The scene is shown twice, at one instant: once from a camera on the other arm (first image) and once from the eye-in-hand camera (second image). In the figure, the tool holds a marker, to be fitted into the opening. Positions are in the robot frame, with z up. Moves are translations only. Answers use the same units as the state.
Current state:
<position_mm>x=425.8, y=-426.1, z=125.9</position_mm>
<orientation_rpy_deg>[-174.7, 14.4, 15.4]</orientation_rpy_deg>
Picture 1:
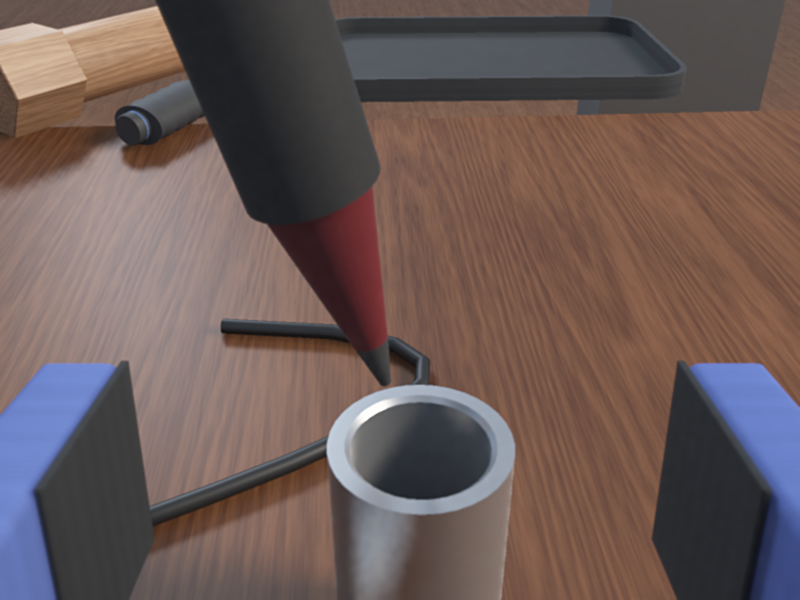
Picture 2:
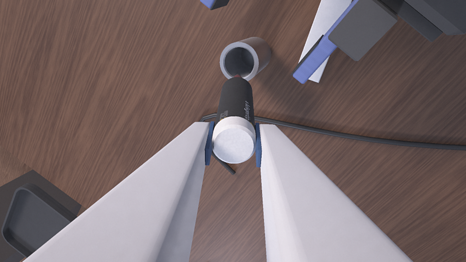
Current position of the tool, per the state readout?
x=425.8, y=-426.1, z=125.9

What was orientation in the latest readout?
[-174.7, 14.4, 15.4]
